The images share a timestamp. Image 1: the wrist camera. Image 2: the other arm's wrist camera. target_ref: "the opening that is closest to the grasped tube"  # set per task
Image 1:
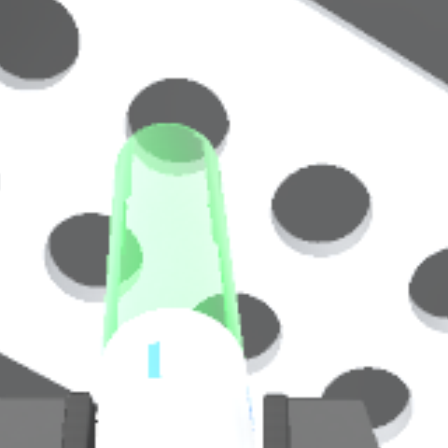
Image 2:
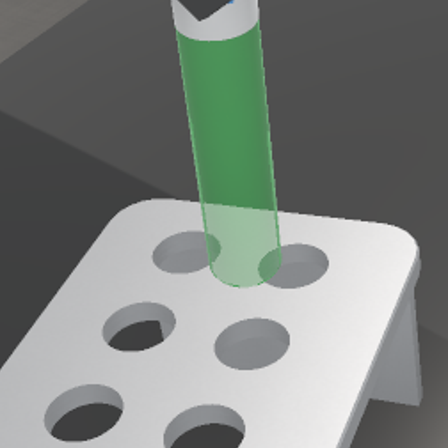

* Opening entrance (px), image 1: (176, 127)
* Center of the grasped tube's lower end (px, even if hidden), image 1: (167, 169)
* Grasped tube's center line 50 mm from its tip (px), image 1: (173, 389)
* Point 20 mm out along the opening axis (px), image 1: (166, 191)
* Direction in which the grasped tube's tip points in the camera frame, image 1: [-0.08, -0.41, 0.91]
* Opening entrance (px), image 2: (252, 343)
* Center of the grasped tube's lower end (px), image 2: (246, 265)
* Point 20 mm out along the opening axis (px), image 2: (235, 251)
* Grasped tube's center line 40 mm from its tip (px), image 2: (221, 62)
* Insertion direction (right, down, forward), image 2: [0.11, 0.83, 0.55]
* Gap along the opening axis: 16.9 mm
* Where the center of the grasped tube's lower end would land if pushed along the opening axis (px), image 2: (259, 341)
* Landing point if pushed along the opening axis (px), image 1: (176, 118)

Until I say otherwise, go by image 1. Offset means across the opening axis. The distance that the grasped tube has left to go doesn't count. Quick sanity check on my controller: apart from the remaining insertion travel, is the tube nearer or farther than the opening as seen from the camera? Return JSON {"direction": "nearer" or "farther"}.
{"direction": "nearer"}

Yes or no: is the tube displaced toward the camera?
Yes

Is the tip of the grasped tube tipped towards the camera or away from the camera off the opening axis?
Away

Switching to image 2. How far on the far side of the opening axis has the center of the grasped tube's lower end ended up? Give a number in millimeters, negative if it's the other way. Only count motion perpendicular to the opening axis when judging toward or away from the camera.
0.1
